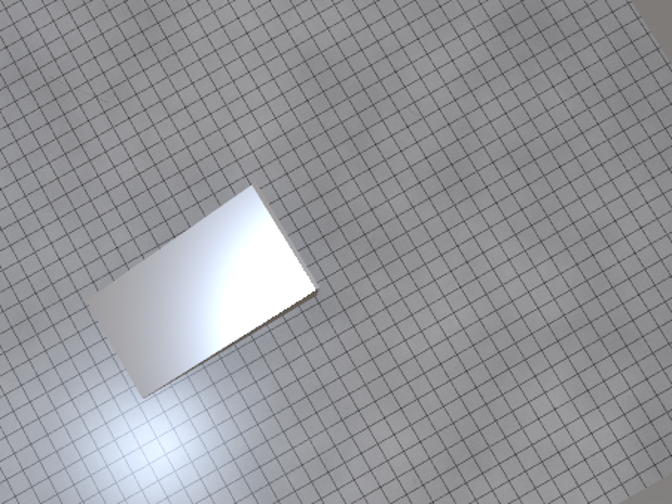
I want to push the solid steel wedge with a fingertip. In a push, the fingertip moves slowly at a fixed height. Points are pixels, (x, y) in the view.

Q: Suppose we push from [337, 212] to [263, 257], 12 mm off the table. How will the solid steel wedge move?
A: It slides along with almost no turn.
